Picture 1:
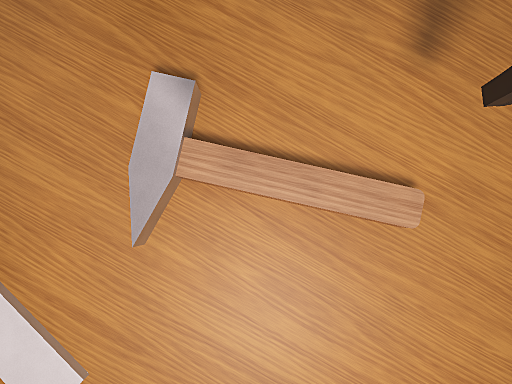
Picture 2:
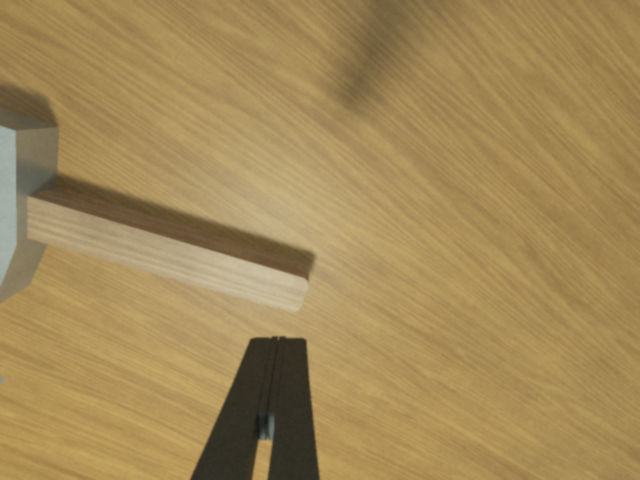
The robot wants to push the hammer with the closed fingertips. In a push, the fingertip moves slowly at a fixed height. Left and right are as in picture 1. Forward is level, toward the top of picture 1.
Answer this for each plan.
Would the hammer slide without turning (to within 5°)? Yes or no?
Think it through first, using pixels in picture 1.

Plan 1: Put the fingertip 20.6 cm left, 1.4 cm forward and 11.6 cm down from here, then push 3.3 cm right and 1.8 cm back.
Center of mass: (174, 150)
Path: (122, 125) to (167, 150)
Looking along the push, its line passes 0.2 cm right of the center of mass.
That leaves almost no lever to turn it.
Answer: Yes
